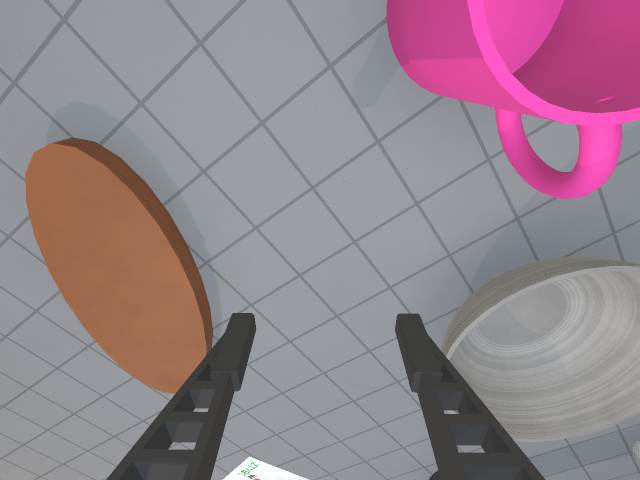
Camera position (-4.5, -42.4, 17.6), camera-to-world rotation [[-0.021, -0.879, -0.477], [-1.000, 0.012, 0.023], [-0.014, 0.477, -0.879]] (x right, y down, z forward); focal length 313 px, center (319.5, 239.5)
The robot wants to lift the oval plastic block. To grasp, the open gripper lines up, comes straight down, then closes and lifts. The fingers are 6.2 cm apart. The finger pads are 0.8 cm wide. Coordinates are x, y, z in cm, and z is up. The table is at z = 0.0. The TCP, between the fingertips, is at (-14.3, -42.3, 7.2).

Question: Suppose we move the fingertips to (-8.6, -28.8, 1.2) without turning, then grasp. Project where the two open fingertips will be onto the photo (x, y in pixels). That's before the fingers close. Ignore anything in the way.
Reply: (13, 163) and (127, 163)

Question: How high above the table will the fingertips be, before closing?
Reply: 1.2 cm

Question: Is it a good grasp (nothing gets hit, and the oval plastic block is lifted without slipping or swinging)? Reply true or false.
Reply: false

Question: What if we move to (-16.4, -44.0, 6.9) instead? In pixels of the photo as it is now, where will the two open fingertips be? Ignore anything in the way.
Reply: (297, 349) and (426, 350)

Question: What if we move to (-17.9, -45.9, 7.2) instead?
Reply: (336, 375) and (462, 376)

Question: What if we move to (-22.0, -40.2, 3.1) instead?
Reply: (250, 364) and (342, 365)

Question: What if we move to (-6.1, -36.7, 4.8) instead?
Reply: (98, 119) and (256, 118)
